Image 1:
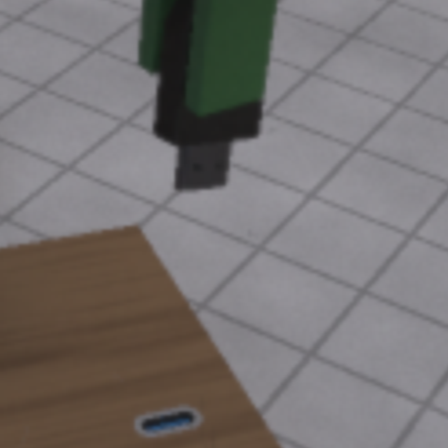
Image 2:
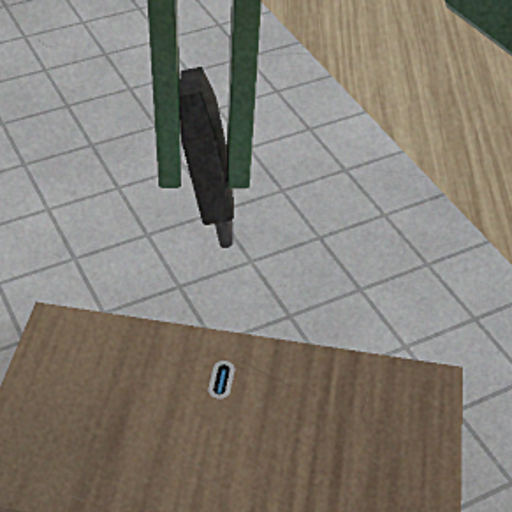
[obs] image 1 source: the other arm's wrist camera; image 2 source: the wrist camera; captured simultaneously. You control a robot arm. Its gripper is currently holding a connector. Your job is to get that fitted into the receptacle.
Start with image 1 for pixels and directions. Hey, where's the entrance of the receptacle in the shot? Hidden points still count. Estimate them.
(168, 421)
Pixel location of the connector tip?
(200, 187)
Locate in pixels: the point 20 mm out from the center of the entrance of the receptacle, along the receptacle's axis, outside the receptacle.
(179, 320)
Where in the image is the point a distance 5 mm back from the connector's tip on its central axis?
(204, 151)
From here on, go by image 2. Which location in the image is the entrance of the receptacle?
(221, 379)
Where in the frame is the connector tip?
(226, 235)
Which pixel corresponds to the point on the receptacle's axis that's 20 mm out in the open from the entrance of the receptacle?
(223, 322)
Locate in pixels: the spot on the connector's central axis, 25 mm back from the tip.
(195, 102)
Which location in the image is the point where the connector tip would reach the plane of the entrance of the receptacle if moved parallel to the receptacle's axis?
(221, 376)
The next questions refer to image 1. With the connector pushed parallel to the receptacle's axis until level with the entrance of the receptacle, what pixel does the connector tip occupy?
(172, 420)
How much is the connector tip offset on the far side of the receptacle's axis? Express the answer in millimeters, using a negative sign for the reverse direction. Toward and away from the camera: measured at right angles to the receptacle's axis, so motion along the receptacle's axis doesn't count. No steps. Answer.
0.4
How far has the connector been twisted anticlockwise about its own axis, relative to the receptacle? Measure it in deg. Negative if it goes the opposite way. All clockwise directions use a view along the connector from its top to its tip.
11
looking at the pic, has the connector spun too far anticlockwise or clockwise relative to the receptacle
anticlockwise
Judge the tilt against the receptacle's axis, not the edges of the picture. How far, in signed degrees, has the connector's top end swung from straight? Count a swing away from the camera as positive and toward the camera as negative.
+16°
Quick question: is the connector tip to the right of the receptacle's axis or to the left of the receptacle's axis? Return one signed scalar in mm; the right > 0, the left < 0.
0.6
